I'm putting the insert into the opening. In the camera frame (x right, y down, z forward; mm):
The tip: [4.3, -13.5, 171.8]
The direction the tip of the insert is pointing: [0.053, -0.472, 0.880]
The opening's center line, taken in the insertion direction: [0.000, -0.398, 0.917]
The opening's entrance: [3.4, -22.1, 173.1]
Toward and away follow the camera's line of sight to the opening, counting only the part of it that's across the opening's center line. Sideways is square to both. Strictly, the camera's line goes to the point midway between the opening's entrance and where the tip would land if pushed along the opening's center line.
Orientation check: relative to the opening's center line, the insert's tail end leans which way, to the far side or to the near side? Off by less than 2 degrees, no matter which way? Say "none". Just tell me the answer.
far side

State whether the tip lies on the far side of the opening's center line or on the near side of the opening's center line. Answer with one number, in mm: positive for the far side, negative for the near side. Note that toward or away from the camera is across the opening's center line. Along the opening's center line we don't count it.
7.5

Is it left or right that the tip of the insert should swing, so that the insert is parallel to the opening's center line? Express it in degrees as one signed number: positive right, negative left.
-3

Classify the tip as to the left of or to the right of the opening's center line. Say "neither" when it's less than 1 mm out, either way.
neither
